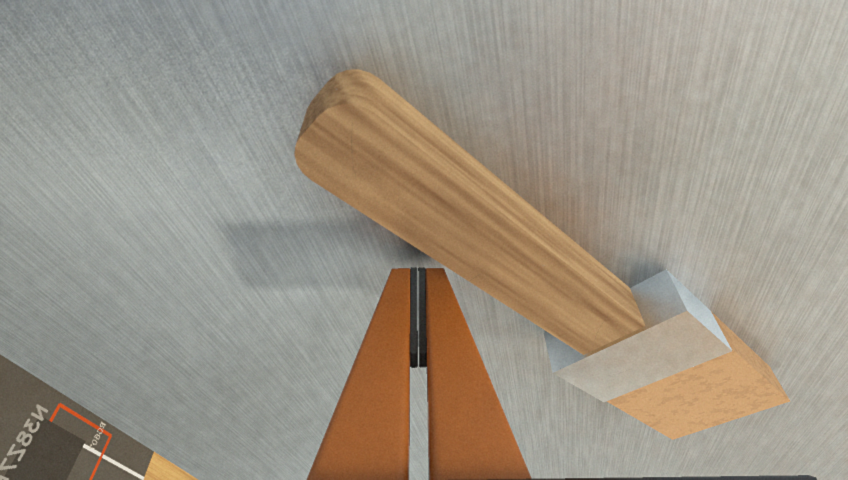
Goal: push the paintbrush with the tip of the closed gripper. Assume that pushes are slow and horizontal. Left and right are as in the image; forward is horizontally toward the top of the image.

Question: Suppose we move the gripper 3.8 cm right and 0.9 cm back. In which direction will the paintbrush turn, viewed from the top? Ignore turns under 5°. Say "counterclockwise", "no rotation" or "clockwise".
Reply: clockwise

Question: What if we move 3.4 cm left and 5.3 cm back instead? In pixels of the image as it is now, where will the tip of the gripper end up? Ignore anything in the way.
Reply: (314, 385)
